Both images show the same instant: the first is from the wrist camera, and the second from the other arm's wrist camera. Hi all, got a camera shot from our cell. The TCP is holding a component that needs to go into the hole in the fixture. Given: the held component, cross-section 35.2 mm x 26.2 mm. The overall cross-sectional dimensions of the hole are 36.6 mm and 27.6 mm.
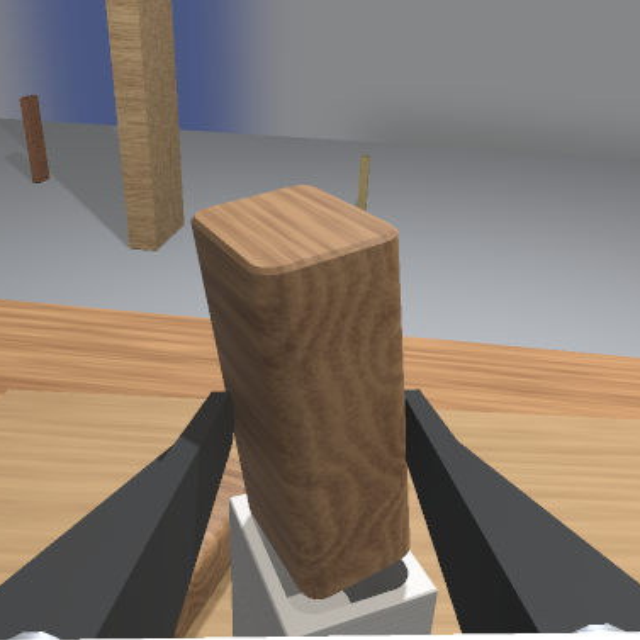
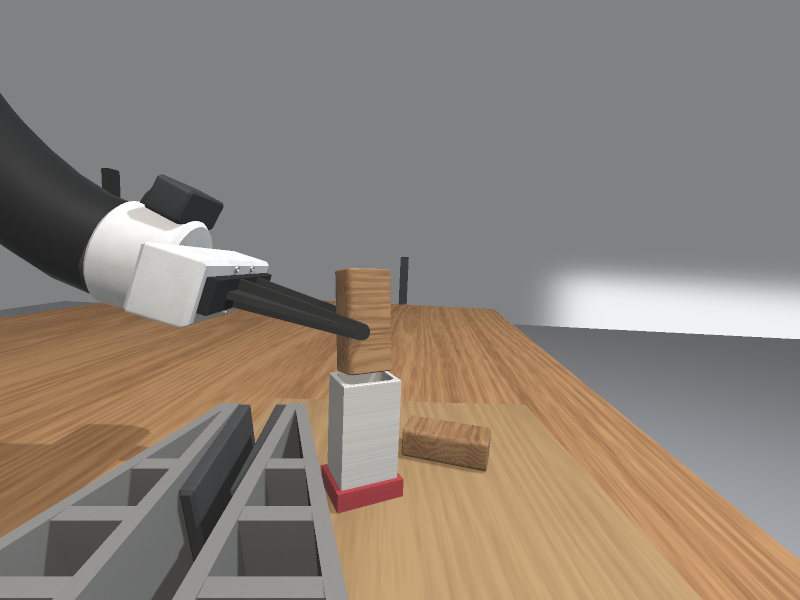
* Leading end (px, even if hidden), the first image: [325, 525]
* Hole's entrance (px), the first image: [325, 539]
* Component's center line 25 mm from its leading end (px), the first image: [315, 439]
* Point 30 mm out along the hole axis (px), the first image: [331, 432]
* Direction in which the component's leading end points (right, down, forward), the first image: [0.09, 0.87, 0.49]
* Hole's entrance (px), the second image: [364, 376]
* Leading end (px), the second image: [364, 370]
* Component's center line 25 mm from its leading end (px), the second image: [364, 336]
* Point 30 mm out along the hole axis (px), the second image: [366, 336]
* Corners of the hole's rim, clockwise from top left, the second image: [334, 373], [380, 368], [395, 379], [347, 385]
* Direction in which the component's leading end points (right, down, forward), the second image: [0.02, 1.00, 0.00]
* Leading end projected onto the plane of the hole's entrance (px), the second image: [364, 376]
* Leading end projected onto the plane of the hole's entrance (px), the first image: [325, 539]

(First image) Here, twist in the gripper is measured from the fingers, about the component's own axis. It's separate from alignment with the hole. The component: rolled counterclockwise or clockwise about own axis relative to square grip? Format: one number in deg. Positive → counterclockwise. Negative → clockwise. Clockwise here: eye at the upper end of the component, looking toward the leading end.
28

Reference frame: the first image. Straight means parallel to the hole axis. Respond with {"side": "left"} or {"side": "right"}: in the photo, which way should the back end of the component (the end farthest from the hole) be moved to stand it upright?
{"side": "right"}

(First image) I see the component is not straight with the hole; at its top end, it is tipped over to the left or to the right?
It is tipped to the left.

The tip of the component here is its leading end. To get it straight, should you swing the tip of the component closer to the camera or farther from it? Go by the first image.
closer

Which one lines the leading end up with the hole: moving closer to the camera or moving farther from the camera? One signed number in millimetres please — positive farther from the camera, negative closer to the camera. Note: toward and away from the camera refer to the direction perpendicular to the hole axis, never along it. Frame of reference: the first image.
0.1

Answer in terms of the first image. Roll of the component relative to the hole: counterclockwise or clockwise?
Counterclockwise

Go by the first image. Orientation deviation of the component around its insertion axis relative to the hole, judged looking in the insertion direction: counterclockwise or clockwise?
counterclockwise
